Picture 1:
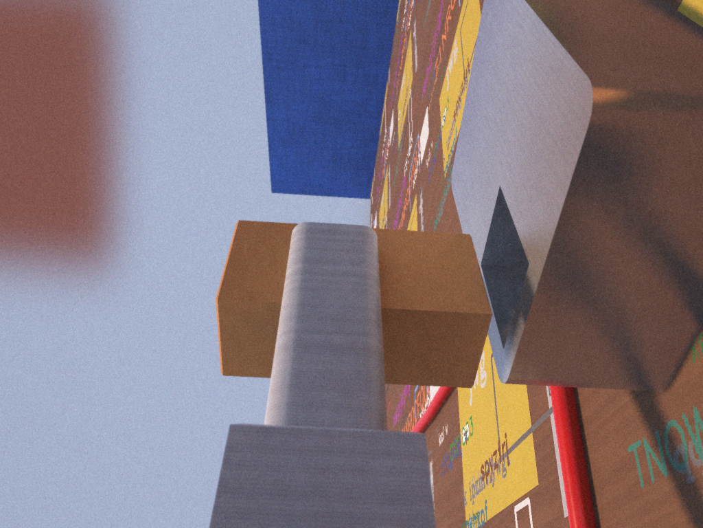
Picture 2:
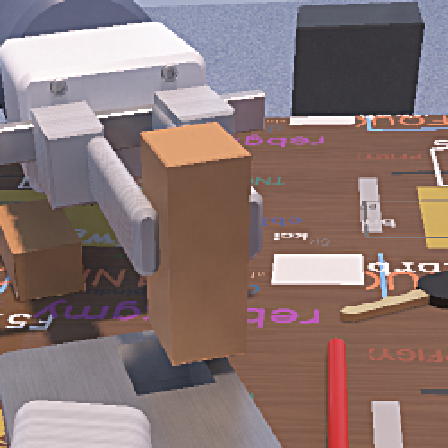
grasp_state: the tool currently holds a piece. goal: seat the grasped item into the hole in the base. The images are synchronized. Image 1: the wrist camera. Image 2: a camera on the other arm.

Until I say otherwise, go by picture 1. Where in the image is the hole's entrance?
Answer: [501, 264]

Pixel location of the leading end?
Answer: [472, 308]

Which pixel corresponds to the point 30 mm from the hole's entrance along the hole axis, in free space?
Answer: [348, 255]

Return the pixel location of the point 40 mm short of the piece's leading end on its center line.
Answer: [272, 297]

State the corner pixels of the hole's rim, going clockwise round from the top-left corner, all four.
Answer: [499, 185], [529, 263], [503, 349], [480, 264]

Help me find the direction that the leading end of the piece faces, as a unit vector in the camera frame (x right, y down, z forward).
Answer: [1.00, 0.06, 0.05]

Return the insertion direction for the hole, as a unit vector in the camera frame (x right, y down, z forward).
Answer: [1.00, 0.06, 0.05]

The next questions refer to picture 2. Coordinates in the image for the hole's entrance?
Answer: [164, 363]

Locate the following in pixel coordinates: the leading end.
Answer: [195, 337]

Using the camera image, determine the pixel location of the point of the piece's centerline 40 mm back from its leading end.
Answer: [193, 180]

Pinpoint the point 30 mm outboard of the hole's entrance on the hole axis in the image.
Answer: [160, 251]

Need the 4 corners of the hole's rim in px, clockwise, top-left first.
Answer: [115, 346], [188, 334], [216, 382], [137, 395]

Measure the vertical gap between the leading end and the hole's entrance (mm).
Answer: 4 mm

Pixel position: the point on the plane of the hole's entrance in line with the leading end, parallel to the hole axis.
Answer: [195, 352]

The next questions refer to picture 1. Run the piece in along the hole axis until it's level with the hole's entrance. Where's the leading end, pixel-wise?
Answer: [494, 309]

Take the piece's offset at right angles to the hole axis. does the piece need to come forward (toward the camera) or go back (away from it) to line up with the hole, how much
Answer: forward, 3 mm

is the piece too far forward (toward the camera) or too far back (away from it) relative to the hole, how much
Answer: too far back, 3 mm

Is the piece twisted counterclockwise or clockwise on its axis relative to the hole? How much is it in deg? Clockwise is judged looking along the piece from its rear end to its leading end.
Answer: counterclockwise, 1°

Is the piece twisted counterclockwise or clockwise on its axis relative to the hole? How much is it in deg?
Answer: counterclockwise, 1°

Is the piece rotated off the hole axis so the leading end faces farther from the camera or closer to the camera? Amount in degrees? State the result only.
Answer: 0°

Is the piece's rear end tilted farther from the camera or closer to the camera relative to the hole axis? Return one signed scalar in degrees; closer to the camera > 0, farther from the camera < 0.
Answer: 0

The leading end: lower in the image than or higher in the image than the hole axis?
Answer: lower

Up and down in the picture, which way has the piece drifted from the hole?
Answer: Down

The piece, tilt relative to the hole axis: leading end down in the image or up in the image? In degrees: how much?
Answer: 0°
